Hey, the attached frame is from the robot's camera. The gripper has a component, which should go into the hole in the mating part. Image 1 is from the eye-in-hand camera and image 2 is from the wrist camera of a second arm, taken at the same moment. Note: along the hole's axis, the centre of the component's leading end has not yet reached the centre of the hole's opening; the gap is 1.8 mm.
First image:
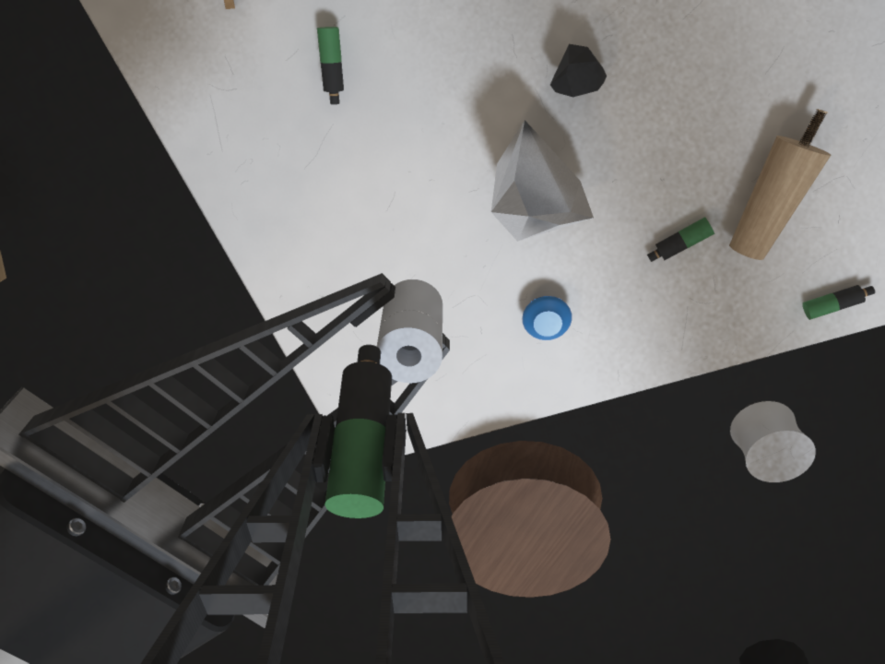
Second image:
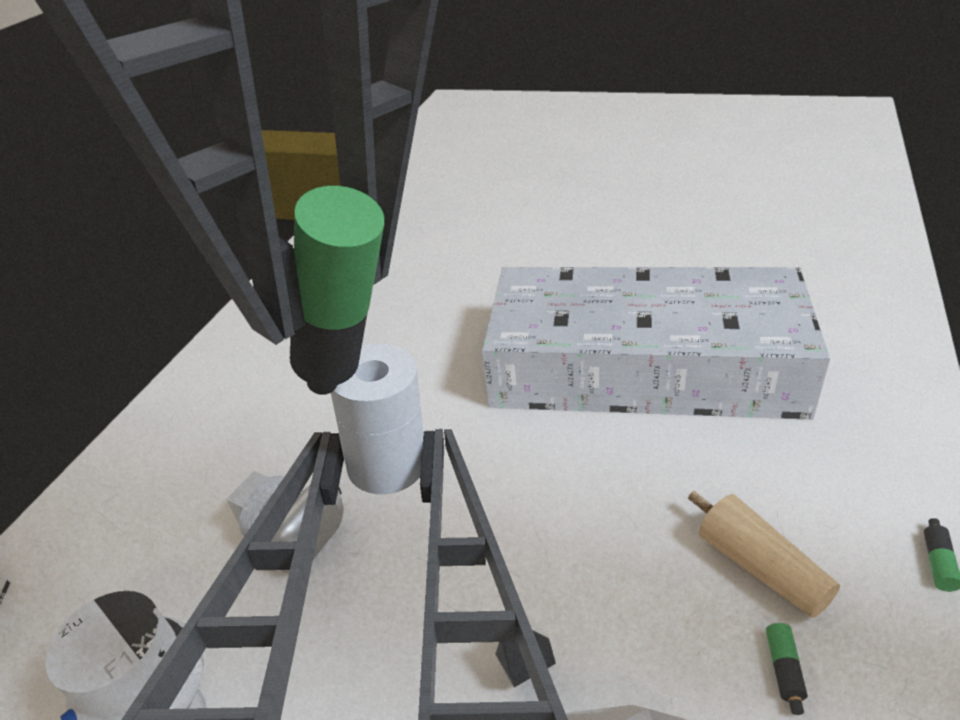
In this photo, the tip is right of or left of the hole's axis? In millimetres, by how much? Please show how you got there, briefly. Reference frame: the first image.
Tip at [369, 350], hole at [408, 356]
Gap along the axis ≈ 1.8 mm
Pushed straight in, it lands at [370, 346]
Its miss has a component of 39.3 px left
Scale that way ≈ 4.3 px/mm
Offset = 39.3 / 4.3 = 9.1 mm
So: left, 9.1 mm
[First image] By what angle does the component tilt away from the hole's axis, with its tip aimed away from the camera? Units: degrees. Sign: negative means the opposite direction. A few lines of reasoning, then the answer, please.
Tip at [369, 350]
30 mm back along its center line: [357, 470]
If it were straight, that would be at [354, 437]
The difference has a component of 37.8 px away from the camera
At about 3.79 px/mm, that's 37.8 / 3.79 = 10.0 mm
Its tail end leans asin(10.0 / 30) = 19° that way, so its tip points towards the camera
So: -19
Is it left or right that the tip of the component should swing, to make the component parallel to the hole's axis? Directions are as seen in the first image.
right
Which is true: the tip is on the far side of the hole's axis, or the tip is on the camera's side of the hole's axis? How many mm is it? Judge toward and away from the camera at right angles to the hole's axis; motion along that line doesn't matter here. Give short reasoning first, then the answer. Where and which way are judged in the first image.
The first image: tip at [369, 350], hole at [408, 356]
The second image: tip at [322, 383], hole at [372, 370]
Let g be the gap along the axis, d the offset away from the first image's camera, and s the offset to the right in the first image
s ≈ -9.1 mm
In the first image it looks -0.4 mm out along the axis: 0.56 g + 0.83 d + 0.04 s = -0.4
In the second image it looks -0.7 mm out along the axis: 0.78 g - 0.55 d + 0.31 s = -0.7
Solving: g = 1.8 mm, d = -1.3 mm
So: camera's side, 1.3 mm
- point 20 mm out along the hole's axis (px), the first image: [404, 410]
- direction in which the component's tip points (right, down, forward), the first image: [0.01, -0.78, 0.62]
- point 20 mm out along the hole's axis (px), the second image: [357, 273]
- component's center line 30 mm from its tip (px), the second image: [335, 257]
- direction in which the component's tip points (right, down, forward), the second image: [-0.23, 0.60, 0.77]
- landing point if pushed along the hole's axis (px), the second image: [323, 390]
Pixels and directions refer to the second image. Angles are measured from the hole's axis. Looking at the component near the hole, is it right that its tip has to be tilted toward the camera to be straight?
Yes
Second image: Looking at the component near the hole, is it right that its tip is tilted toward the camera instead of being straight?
No
